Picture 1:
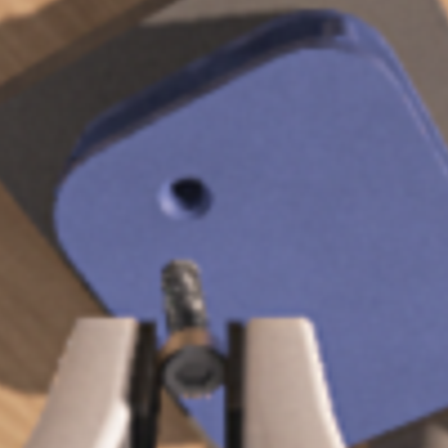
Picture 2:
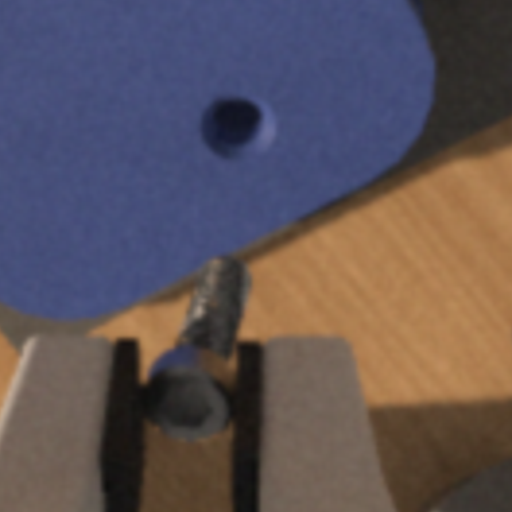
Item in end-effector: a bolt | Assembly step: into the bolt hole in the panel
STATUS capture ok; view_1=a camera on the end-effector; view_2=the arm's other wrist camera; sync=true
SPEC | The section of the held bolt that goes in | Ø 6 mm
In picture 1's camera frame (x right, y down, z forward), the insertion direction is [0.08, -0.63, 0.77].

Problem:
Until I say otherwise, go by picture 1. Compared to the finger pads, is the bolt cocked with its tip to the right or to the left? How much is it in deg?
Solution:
Left, 8°
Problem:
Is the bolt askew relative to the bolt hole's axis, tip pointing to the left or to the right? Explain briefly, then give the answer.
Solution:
Tip at [179, 274]
20 mm back along its center line: [191, 356]
If it were straight, that would be at [168, 354]
The difference has a component of 23.4 px to the right
At about 7.33 px/mm, that's 23.4 / 7.33 = 3.2 mm
Its tail end leans asin(3.2 / 20) = 9° that way, so its tip points to the left
Final answer: Left
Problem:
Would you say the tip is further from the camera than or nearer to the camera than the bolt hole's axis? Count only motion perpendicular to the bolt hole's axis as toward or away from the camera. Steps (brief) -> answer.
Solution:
Picture 1: tip at [179, 274], bolt hole at [185, 198]
Picture 2: tip at [226, 277], bolt hole at [238, 127]
Let g be the gap along the axis, d the offset away from picture 1's camera, and s the offset to the right in picture 1
s ≈ 0.8 mm
In picture 1 it looks 11.4 mm out along the axis: 0.5 g + 0.87 d = 11.4
In picture 2 it looks 15.9 mm out along the axis: 0.47 g - 0.87 d - 0.13 s = 15.9
Solving: g = 28.3 mm, d = -3.1 mm
Final answer: Nearer
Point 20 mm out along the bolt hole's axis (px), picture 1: [176, 261]
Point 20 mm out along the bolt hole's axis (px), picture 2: [237, 214]
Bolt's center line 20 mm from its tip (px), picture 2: [193, 384]
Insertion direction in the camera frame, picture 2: [0.03, -0.63, 0.77]
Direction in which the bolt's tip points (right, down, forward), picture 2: [0.19, -0.61, 0.77]
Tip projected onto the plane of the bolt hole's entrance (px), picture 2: [228, 149]
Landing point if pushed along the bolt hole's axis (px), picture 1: [192, 183]
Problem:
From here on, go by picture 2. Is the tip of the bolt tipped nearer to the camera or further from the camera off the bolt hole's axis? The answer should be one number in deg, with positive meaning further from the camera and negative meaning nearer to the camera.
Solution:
1
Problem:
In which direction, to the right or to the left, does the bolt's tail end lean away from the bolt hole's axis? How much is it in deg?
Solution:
Left, 9°
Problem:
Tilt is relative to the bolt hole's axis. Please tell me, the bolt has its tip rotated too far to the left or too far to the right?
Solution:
Too far to the right.
